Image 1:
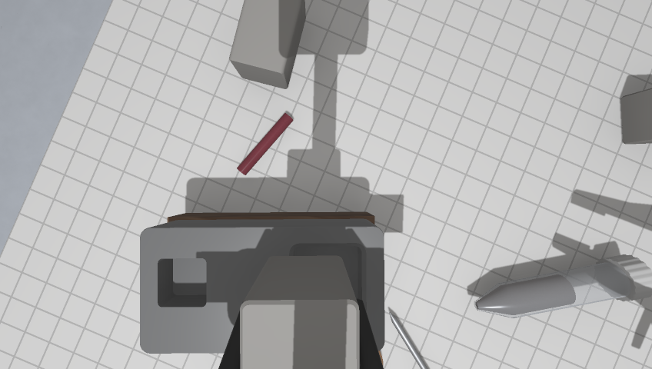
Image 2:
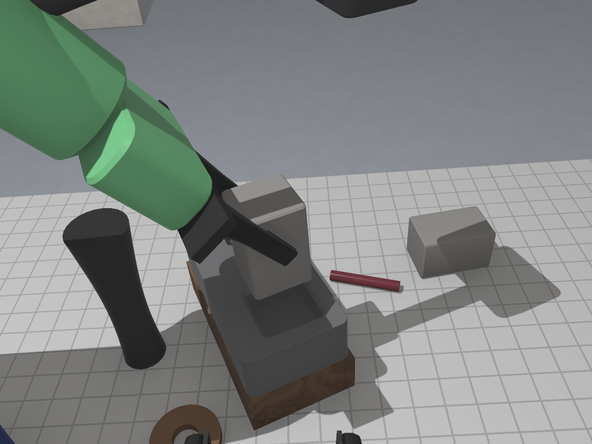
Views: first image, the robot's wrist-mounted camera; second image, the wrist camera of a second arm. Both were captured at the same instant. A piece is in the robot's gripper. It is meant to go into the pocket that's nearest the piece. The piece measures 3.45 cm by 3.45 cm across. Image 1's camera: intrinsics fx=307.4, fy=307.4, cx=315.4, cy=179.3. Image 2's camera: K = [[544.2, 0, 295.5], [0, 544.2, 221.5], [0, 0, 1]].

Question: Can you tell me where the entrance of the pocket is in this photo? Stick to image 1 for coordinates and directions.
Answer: (327, 281)
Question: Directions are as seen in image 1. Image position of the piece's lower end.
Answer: (305, 292)
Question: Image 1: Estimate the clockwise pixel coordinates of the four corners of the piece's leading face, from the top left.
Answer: (269, 257), (340, 257), (341, 328), (270, 328)
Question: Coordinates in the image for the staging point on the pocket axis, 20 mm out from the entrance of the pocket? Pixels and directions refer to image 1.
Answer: (329, 296)
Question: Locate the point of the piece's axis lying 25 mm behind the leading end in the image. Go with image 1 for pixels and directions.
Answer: (303, 317)
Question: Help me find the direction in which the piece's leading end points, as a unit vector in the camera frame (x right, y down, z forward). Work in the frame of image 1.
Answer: [0.00, 0.00, 1.00]
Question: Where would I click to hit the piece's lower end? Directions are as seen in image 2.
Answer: (273, 271)
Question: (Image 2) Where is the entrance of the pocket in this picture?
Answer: (283, 303)
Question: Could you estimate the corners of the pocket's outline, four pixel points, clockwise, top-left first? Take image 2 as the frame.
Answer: (244, 293), (298, 273), (324, 313), (266, 336)
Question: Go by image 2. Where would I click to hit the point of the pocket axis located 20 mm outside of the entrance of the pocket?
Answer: (280, 278)
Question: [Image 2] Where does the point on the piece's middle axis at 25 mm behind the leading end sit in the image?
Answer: (268, 238)
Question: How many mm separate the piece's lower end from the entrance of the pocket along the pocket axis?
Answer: 16.1 mm
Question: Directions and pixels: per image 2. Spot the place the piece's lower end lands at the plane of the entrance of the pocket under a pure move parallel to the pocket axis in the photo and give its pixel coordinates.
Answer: (276, 290)
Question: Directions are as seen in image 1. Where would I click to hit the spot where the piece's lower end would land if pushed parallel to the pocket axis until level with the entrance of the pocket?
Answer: (306, 281)
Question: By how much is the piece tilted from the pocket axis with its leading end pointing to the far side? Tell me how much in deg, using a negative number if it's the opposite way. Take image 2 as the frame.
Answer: 0.2
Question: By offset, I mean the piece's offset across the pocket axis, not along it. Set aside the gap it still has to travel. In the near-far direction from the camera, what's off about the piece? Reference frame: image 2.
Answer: It's too far from the camera.
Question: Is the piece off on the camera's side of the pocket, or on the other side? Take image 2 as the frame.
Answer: the other side
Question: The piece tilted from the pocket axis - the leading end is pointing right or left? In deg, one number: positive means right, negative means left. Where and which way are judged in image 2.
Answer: 0.7
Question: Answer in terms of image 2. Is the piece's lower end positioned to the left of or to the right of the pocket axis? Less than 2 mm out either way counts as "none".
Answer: Left
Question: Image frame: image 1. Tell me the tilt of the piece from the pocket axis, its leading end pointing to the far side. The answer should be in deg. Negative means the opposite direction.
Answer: -0.8
